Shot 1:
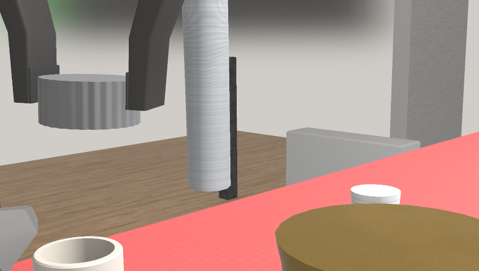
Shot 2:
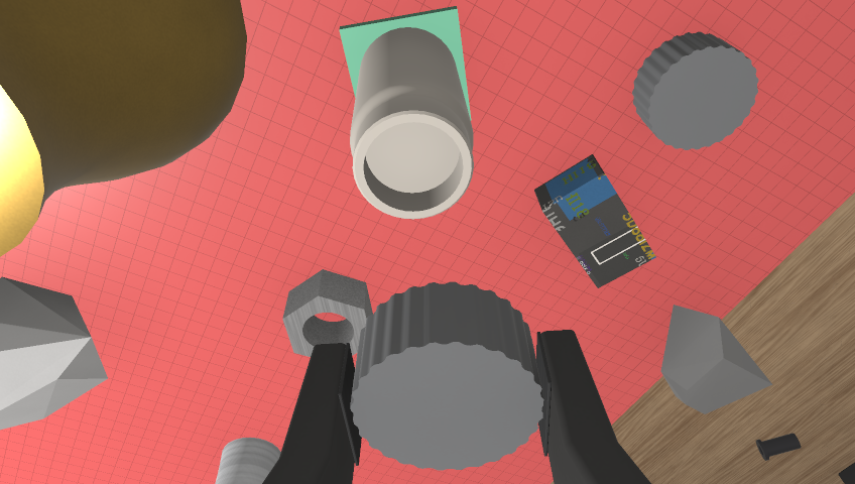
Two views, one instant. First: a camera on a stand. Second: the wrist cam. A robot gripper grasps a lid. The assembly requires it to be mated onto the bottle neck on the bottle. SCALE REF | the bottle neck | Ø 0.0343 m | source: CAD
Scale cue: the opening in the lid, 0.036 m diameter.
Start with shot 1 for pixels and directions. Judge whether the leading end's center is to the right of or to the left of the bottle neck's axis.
right
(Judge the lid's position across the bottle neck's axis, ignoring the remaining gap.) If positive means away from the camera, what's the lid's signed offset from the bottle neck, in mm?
+23 mm
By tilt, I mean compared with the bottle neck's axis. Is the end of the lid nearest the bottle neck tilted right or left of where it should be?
left
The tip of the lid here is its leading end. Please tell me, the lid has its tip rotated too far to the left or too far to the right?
Too far to the left.
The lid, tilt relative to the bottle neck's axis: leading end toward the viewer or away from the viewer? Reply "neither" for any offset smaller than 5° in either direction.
neither
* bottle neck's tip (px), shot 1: (78, 250)
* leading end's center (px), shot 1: (90, 121)
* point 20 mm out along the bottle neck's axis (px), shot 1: (75, 200)
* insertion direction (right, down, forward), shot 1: [0.01, 0.99, 0.16]
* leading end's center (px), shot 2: (445, 349)
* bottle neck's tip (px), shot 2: (413, 168)
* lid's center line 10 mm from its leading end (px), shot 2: (446, 381)
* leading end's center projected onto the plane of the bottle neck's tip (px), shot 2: (434, 238)
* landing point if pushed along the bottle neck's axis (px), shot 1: (95, 230)
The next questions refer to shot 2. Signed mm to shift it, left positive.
4 mm
